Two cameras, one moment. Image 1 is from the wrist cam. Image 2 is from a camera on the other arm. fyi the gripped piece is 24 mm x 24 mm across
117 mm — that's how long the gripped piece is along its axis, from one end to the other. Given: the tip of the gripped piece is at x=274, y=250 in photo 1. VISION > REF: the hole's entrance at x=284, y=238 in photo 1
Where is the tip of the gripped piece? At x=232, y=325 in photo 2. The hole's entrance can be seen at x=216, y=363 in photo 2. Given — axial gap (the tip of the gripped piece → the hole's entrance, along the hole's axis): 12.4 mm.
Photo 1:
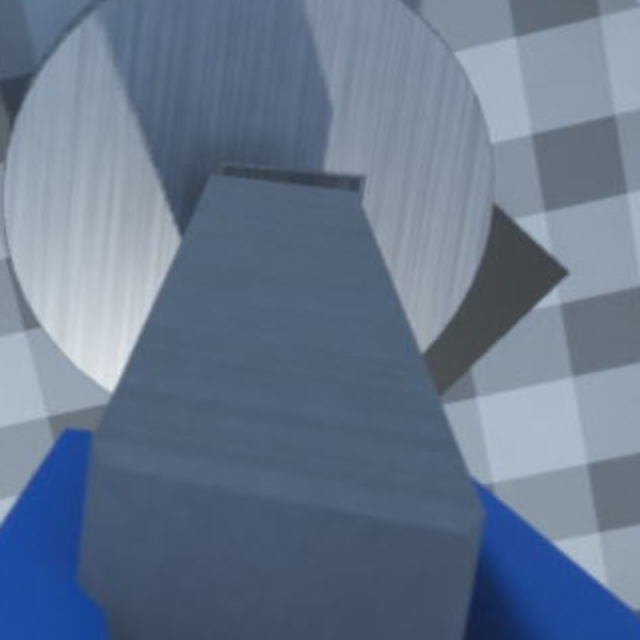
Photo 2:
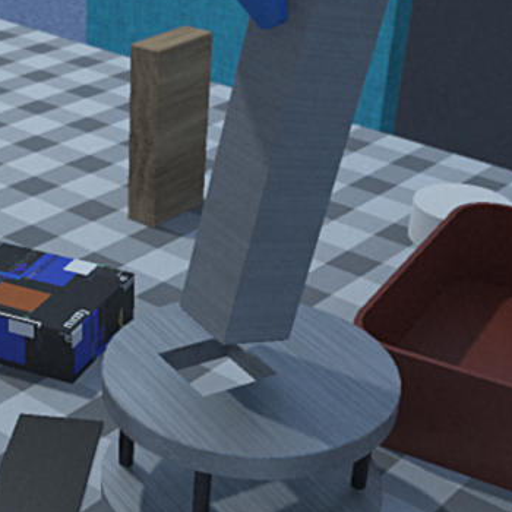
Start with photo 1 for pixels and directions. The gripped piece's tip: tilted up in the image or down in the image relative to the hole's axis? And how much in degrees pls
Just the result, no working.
1° down
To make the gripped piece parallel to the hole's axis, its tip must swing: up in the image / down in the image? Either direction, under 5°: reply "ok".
ok
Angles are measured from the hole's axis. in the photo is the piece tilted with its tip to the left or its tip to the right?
right
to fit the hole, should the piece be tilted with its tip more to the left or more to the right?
left
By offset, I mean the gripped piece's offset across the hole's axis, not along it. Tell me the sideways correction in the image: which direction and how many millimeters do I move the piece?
Right, 4.3 mm
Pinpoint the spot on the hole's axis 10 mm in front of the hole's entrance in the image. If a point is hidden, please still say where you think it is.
x=296, y=252
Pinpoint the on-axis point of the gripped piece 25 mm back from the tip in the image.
x=272, y=287
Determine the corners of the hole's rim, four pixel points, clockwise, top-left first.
x=224, y=166, x=362, y=178, x=342, y=309, x=208, y=296
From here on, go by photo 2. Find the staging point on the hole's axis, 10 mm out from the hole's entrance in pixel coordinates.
x=218, y=335
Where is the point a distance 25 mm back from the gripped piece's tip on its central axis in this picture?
x=253, y=248
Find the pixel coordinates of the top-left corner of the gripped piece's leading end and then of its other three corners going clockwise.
x=183, y=310, x=241, y=307, x=283, y=340, x=222, y=345
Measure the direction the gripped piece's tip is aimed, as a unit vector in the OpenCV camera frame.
[-0.20, 0.88, 0.44]
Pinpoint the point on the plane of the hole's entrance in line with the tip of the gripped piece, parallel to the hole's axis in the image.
x=230, y=361
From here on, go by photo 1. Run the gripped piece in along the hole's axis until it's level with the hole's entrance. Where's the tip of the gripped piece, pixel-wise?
x=260, y=233
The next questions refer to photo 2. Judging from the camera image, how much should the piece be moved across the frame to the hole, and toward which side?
3.9 mm toward the left
